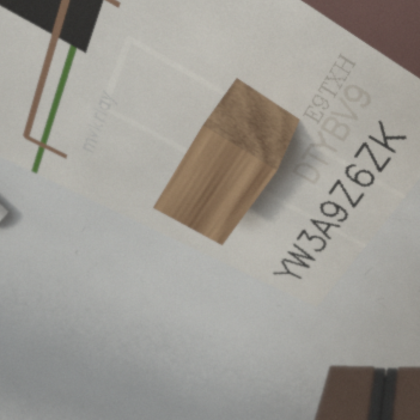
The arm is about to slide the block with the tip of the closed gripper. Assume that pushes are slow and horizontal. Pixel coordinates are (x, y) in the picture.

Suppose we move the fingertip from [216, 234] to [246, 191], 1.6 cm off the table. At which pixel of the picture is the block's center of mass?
[229, 161]

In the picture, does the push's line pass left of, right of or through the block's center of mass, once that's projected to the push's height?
Right of it

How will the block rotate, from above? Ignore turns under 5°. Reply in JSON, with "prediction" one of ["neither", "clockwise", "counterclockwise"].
{"prediction": "counterclockwise"}
